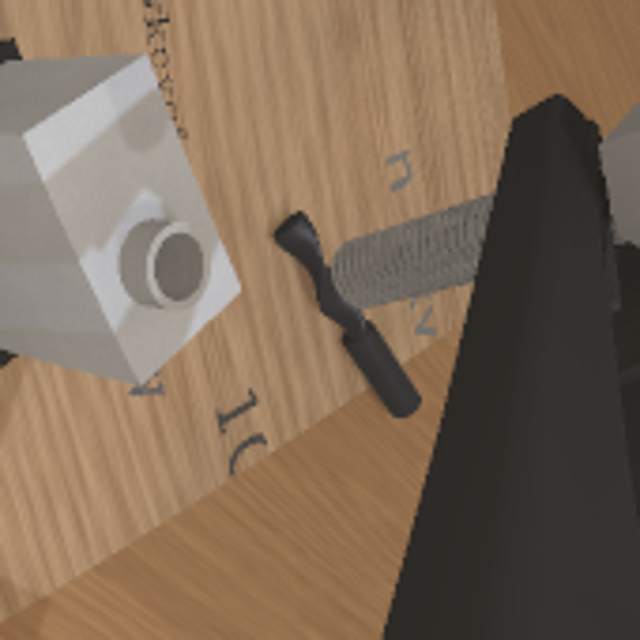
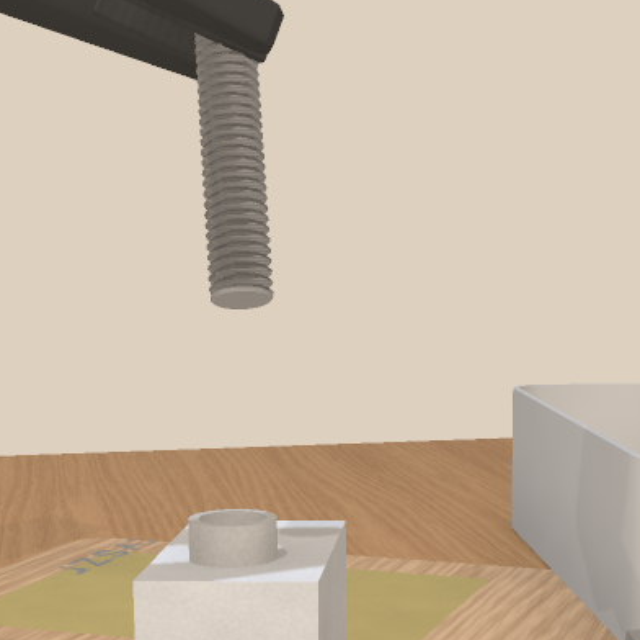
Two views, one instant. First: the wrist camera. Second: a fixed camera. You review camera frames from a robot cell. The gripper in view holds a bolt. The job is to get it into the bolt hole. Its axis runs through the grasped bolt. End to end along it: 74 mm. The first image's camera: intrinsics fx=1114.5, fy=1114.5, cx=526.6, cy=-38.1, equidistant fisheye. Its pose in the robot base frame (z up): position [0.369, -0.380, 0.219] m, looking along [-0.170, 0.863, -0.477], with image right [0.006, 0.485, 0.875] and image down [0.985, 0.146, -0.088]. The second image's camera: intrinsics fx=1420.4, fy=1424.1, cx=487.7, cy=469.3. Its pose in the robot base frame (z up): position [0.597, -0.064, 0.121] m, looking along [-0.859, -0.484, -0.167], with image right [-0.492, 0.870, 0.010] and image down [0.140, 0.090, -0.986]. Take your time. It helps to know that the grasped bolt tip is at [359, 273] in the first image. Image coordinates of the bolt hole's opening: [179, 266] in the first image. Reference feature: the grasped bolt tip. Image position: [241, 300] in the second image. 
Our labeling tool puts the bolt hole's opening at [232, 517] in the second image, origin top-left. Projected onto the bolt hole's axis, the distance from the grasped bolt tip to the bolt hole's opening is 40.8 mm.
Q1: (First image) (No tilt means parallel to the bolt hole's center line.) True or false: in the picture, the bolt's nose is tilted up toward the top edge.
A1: False
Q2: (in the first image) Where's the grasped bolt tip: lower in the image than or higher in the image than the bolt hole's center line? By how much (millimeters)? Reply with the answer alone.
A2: Higher, 2 mm
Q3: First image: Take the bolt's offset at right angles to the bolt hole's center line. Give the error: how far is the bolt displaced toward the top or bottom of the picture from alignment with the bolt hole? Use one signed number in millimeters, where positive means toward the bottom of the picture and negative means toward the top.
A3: -2 mm
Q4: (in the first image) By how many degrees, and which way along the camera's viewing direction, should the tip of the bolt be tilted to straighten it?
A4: 17° toward the camera
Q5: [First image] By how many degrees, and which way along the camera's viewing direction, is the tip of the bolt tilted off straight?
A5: 17° away from the camera
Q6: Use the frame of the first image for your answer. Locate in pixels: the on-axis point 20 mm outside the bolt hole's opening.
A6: [258, 276]
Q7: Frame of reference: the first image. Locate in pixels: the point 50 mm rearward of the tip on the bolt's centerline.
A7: [582, 208]
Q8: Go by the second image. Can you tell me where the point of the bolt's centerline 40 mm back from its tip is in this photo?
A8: [229, 99]
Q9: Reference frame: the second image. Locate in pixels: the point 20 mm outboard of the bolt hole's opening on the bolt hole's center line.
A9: [230, 412]
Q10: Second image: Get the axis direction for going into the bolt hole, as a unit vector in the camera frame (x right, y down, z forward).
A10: [-0.01, 0.99, 0.17]
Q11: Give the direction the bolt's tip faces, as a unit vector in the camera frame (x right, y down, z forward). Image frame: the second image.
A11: [0.09, 0.98, -0.18]
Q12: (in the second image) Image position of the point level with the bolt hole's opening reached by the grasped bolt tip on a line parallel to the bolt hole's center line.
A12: [246, 516]
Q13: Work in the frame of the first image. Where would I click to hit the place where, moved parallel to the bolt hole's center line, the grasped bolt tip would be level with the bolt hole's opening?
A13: [186, 255]
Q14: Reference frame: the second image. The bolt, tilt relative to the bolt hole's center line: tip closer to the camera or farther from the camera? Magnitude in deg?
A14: Closer, 21°
